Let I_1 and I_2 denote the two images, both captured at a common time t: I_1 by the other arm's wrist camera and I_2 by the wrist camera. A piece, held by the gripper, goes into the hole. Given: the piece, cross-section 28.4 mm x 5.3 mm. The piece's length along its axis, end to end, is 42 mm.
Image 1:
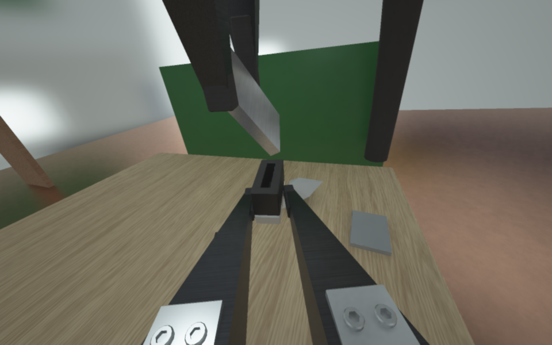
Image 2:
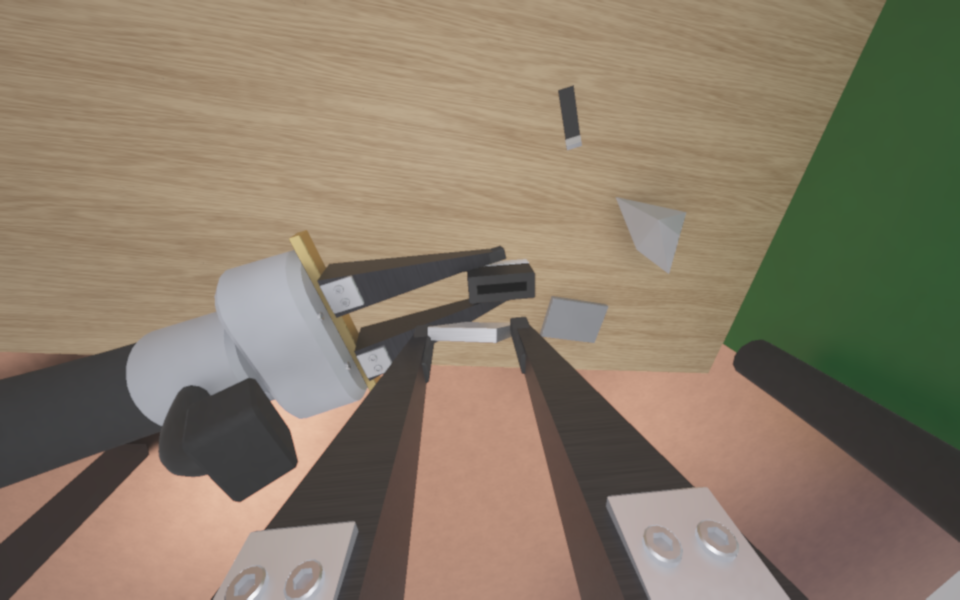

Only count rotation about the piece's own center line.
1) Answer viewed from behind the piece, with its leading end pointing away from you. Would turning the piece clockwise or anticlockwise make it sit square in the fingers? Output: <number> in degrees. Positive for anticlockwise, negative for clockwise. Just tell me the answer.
5
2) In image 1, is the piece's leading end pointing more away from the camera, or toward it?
Away
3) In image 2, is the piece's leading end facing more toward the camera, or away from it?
Away
